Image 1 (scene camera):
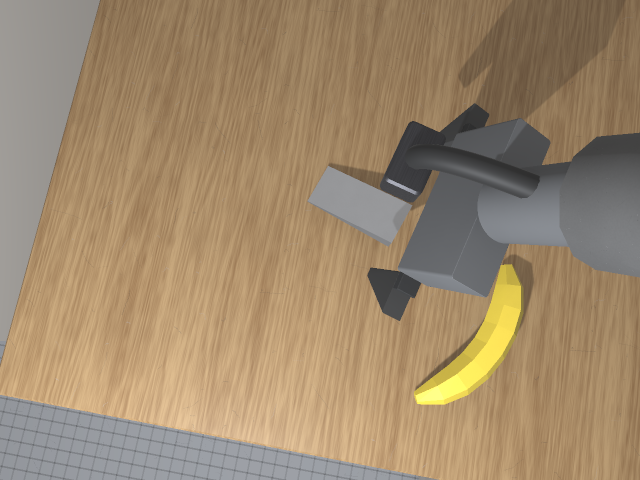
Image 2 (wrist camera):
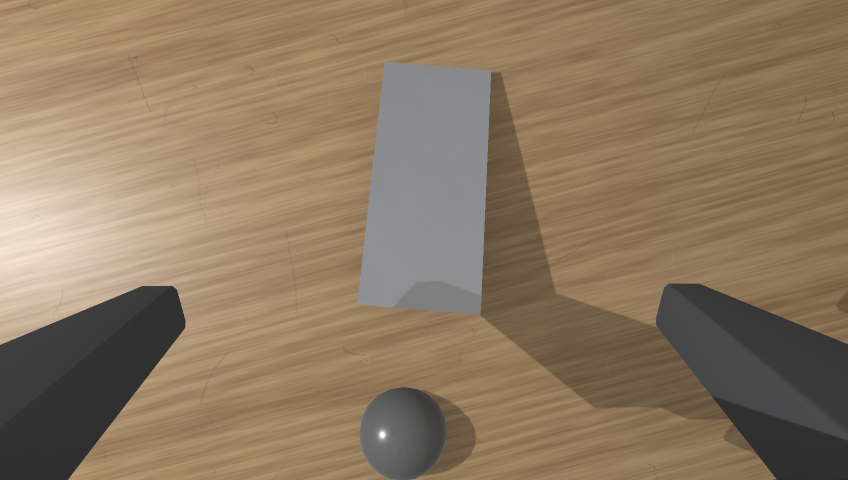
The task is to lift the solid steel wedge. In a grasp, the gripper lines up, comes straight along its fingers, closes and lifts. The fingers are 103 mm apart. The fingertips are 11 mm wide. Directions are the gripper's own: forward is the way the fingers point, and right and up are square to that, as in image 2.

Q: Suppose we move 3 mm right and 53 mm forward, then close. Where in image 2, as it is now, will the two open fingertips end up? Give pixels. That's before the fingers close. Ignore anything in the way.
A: [272, 216] and [585, 215]

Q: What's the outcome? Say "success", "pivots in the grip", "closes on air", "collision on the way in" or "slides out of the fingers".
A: success

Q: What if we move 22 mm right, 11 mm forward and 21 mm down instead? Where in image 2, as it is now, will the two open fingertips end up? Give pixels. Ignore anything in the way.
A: [308, 350] and [706, 348]

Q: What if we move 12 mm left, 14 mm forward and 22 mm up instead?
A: [135, 188] and [595, 187]

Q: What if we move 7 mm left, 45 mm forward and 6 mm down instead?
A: [237, 243] and [562, 242]

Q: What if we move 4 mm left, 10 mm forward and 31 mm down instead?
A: [213, 383] and [600, 380]
